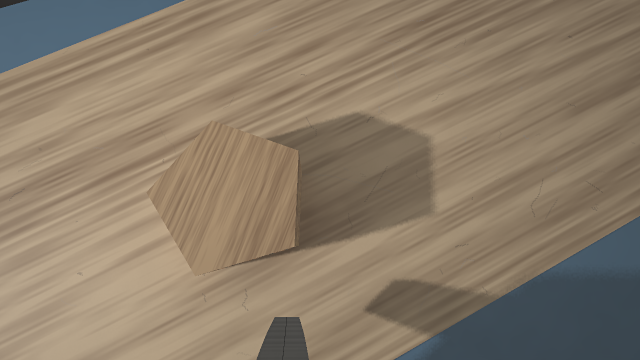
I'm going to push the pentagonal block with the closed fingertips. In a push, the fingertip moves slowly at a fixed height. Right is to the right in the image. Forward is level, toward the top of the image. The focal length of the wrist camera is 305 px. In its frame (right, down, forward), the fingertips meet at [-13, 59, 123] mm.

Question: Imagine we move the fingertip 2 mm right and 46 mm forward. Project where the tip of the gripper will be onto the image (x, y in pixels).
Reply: [294, 212]

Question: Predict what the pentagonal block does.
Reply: It slides, and turns counterclockwise by about 25° (seen from above).

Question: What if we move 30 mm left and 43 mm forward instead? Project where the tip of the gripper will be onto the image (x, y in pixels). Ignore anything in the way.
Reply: [220, 218]
